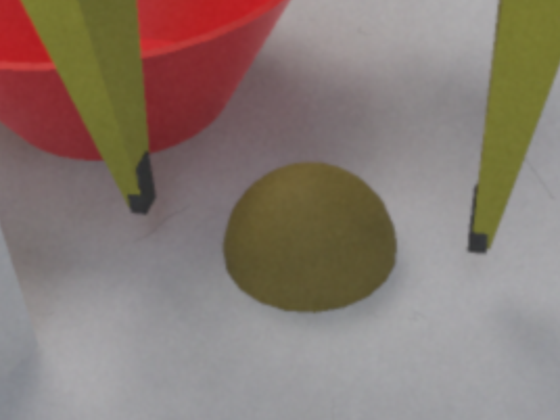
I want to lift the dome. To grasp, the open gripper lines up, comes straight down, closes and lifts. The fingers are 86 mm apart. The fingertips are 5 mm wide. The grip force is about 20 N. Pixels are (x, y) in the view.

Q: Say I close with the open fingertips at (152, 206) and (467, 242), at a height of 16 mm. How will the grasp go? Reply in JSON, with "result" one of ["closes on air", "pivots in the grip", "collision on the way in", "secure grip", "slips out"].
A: {"result": "slips out"}
